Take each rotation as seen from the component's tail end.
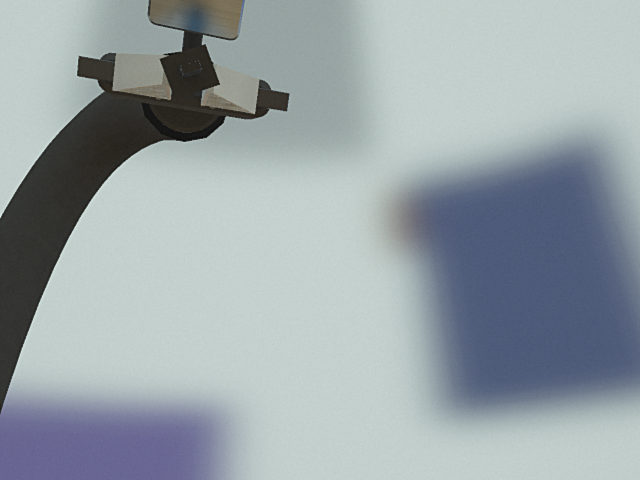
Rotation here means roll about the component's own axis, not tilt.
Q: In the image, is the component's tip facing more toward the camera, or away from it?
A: toward
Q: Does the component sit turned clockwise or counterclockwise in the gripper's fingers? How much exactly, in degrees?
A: clockwise, 28°
